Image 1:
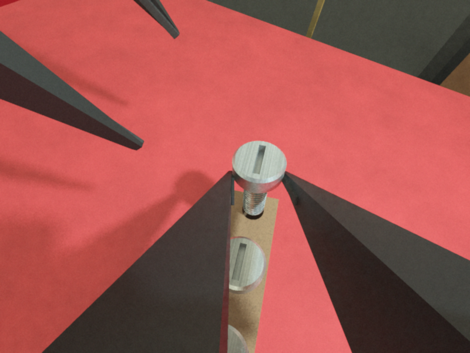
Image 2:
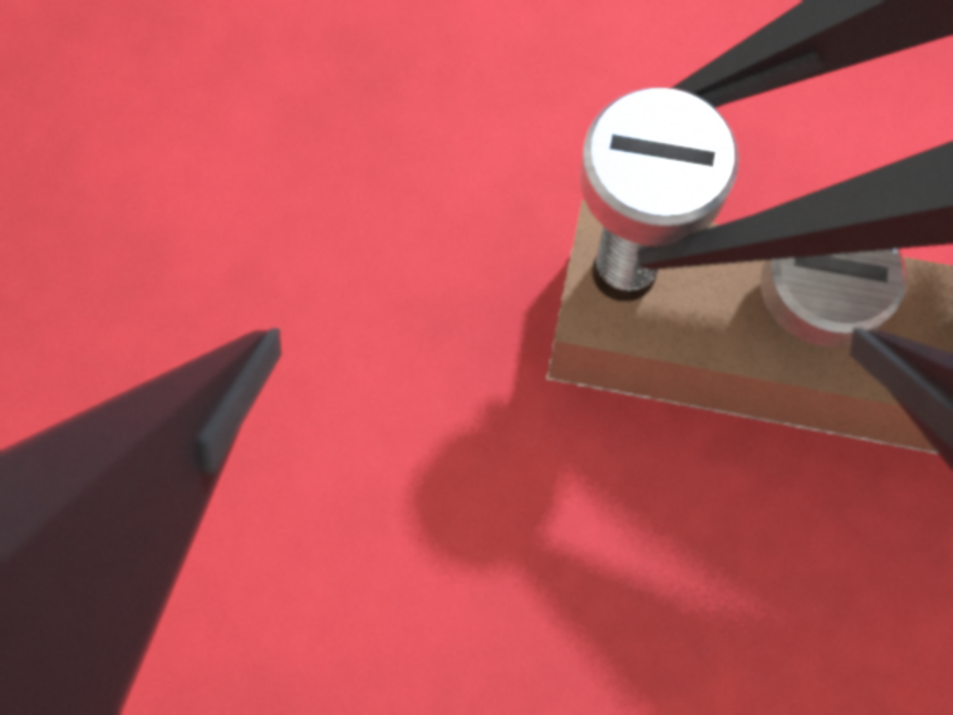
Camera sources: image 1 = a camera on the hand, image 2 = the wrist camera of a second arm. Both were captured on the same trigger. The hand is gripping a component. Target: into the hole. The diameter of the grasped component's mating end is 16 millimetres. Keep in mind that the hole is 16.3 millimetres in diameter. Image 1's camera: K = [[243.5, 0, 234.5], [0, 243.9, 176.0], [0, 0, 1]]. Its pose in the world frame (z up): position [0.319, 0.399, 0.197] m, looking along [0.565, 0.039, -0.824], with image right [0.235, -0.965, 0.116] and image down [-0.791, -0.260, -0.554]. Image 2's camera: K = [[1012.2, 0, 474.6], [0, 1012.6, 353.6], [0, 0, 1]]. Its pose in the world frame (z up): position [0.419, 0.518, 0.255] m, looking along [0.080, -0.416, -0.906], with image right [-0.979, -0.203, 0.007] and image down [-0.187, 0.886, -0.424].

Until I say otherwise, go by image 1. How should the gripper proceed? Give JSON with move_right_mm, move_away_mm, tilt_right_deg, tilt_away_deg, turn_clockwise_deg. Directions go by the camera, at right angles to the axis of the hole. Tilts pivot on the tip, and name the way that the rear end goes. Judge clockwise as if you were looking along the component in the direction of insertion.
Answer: {"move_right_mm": 0.0, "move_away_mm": 0.1, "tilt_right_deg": 0, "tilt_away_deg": 0, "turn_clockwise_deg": 0}
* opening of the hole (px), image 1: (252, 209)
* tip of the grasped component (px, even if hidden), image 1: (253, 206)
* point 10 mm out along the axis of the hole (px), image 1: (253, 203)
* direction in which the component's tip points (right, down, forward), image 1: [0.00, 0.58, 0.81]
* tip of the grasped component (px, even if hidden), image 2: (627, 261)
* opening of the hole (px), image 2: (624, 271)
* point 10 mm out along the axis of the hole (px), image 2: (629, 255)
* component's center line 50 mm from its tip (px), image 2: (659, 160)
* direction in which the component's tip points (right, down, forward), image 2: [0.02, 0.31, 0.95]
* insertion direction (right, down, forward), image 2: [0.02, 0.31, 0.95]
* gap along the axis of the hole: 6.2 mm
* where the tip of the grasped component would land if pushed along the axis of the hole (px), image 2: (624, 271)
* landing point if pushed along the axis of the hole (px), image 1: (252, 210)
